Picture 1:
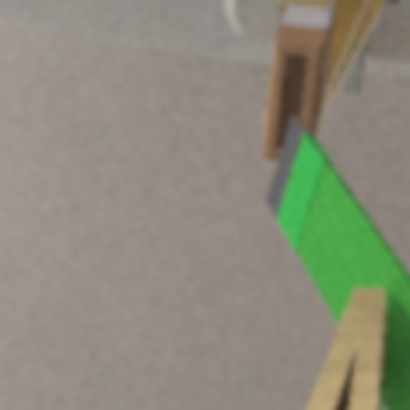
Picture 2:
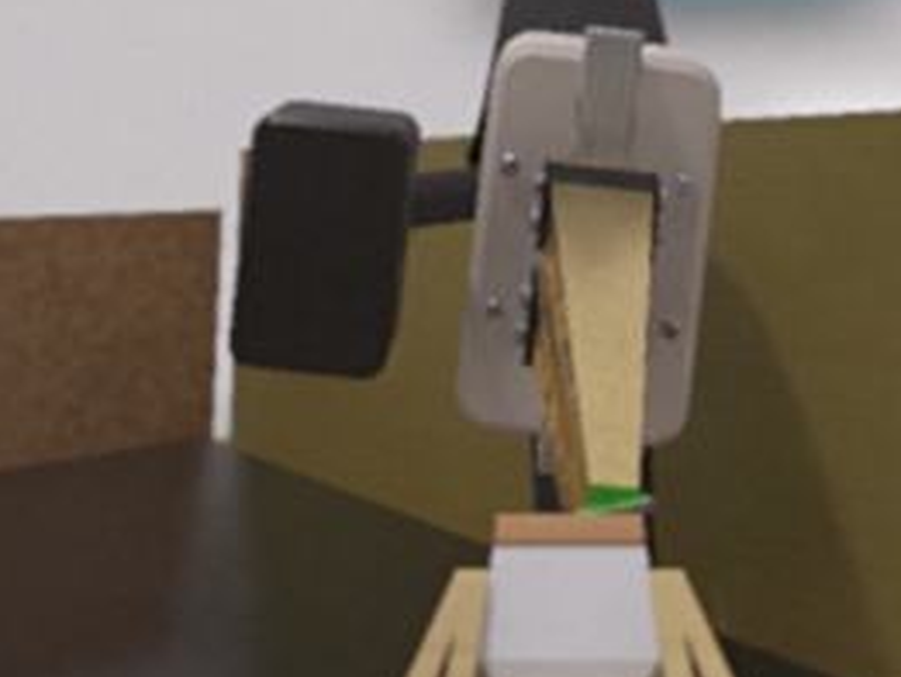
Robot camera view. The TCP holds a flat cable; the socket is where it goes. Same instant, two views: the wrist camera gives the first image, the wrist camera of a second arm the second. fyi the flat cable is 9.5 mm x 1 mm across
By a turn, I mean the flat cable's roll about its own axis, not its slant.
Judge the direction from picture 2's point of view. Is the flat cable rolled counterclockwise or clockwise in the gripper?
Counterclockwise
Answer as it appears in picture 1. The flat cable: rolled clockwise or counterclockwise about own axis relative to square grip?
Clockwise
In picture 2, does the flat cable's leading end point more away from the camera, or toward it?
Toward
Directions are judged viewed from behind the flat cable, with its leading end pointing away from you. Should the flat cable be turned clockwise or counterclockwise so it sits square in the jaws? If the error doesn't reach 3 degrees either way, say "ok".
Counterclockwise
